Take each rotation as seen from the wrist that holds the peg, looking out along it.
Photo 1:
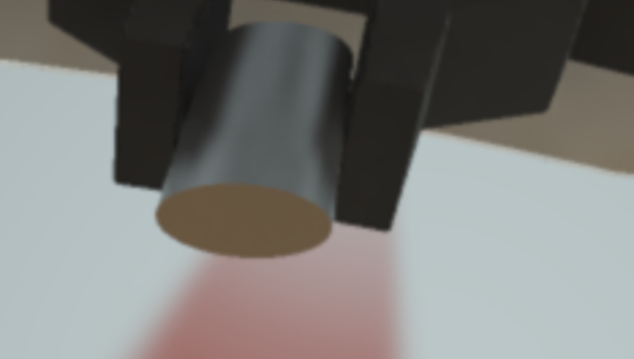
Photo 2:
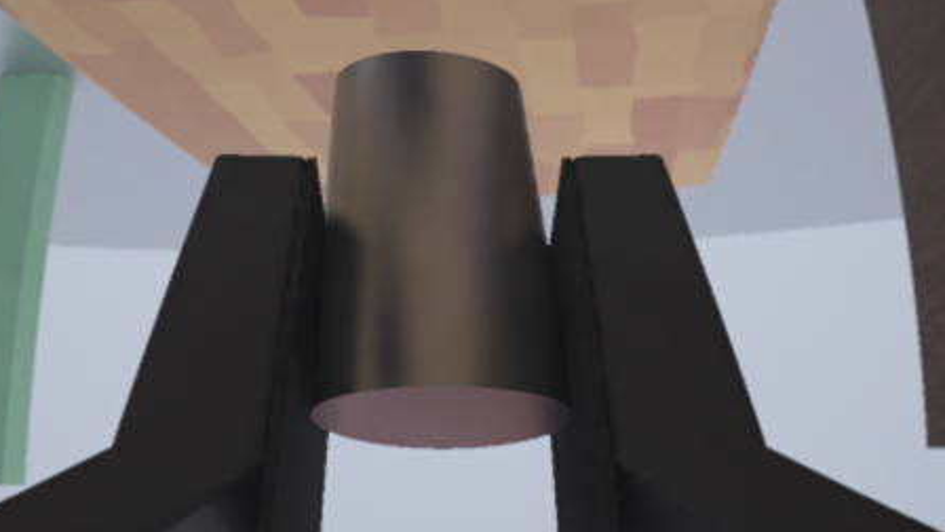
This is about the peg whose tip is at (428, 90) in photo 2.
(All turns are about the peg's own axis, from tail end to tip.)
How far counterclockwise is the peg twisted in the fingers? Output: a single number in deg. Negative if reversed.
-7
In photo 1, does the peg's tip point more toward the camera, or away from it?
toward
